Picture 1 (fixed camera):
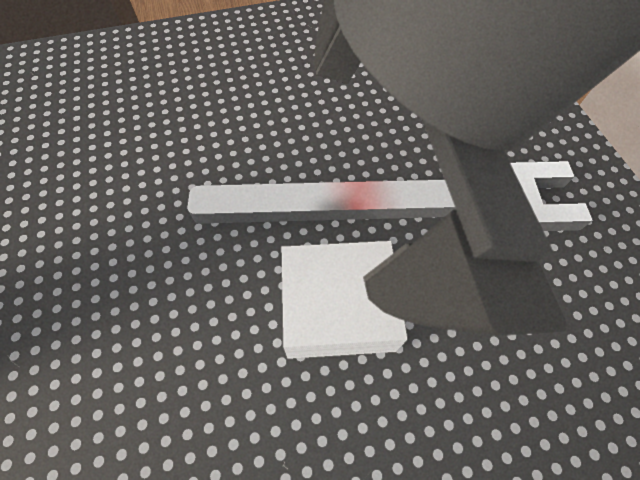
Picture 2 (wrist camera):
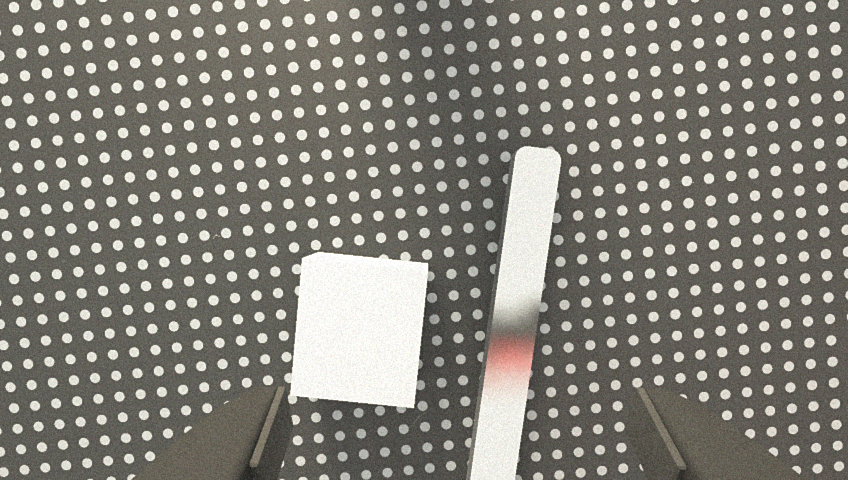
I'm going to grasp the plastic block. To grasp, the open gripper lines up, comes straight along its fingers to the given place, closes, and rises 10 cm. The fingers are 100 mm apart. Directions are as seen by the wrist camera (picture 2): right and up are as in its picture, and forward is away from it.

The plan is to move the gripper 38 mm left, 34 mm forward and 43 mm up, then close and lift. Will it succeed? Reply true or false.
false

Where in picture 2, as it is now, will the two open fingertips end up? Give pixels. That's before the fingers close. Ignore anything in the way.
(215, 255) and (485, 256)

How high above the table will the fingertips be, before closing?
37 mm

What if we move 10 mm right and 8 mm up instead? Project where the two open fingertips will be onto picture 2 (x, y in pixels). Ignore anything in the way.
(325, 377) and (664, 379)

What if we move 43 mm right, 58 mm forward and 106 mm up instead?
(433, 104) and (671, 104)

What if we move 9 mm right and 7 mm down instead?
(319, 430) and (659, 432)

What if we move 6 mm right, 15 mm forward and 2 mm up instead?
(320, 383) and (626, 384)

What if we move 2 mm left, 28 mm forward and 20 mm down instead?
(306, 433) and (588, 434)
